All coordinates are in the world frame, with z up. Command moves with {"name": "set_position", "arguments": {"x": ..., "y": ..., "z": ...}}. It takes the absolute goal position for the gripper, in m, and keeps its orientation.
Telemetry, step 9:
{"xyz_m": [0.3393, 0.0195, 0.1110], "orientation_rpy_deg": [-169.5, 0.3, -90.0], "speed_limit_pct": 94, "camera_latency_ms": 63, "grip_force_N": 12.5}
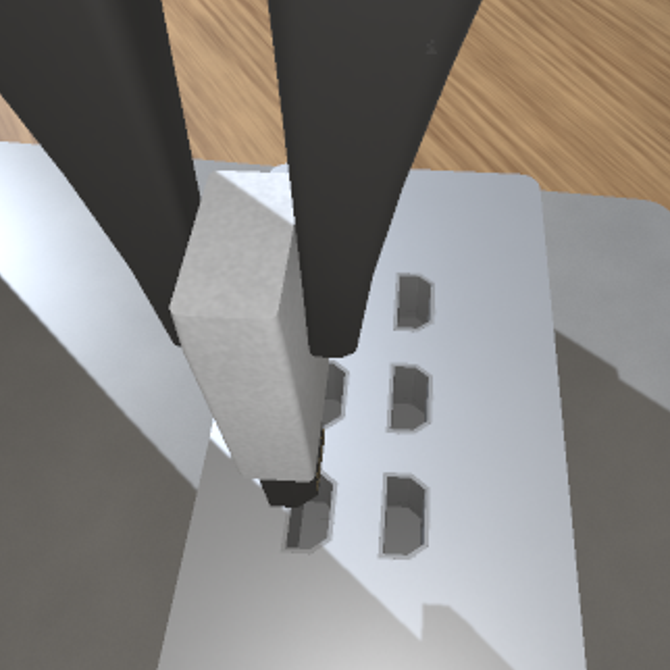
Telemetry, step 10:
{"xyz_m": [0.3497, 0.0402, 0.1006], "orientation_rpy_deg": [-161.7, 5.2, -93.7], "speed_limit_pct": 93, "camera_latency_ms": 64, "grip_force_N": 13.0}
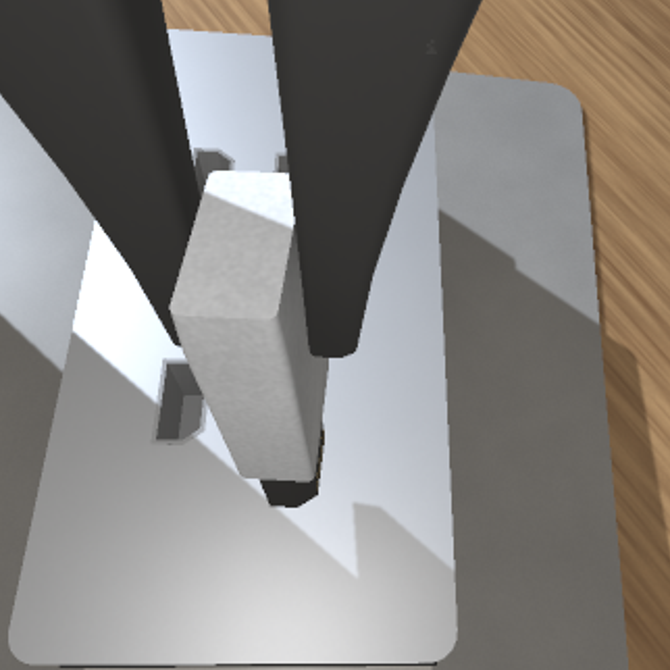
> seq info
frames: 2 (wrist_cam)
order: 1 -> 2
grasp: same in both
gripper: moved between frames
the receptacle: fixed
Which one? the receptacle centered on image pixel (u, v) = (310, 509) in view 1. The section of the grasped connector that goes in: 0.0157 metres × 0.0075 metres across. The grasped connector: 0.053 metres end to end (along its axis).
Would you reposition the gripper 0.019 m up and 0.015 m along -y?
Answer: {"name": "set_position", "arguments": {"x": 0.3497, "y": 0.0252, "z": 0.1196}}
